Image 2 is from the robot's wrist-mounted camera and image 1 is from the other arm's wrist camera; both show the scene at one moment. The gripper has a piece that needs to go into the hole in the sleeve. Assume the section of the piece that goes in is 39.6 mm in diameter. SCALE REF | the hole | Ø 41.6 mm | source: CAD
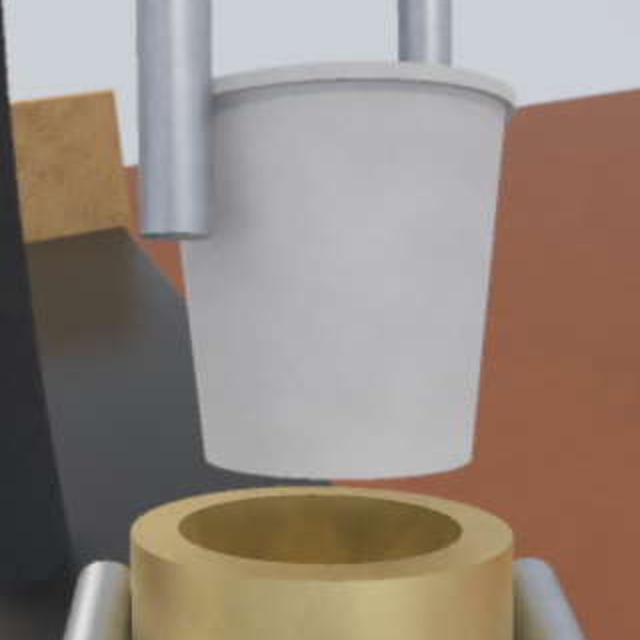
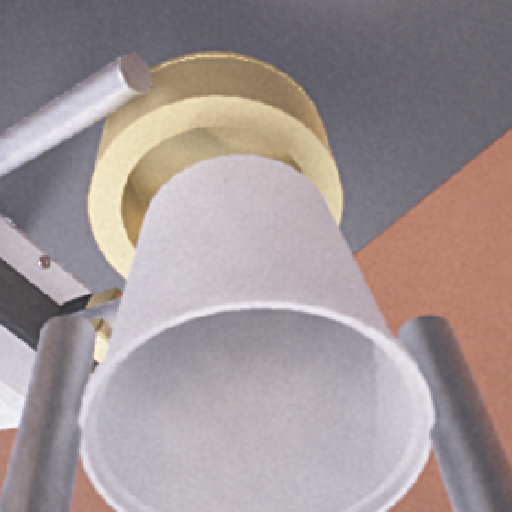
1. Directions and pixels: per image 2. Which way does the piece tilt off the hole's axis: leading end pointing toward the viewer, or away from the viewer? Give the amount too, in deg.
0 deg

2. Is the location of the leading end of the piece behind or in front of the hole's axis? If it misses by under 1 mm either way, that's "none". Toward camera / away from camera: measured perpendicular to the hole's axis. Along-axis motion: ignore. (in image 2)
none

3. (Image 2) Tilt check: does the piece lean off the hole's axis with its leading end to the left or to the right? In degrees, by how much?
0 deg
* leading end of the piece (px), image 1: [336, 454]
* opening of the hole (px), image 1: [318, 523]
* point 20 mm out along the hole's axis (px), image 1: [316, 389]
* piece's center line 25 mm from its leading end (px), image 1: [334, 289]
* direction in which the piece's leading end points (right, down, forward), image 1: [0.01, 1.00, 0.02]
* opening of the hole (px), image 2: [215, 210]
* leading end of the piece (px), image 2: [237, 237]
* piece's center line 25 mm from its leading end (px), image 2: [245, 320]
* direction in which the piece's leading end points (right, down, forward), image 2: [-0.01, -0.45, 0.89]
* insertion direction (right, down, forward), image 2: [-0.01, -0.46, 0.89]
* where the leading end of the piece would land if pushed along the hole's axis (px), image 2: [235, 211]
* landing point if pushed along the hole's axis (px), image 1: [336, 518]

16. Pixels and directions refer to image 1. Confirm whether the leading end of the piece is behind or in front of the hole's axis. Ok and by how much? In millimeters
3.3 mm behind

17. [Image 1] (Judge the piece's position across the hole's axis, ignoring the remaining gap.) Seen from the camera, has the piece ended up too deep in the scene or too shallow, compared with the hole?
Too deep
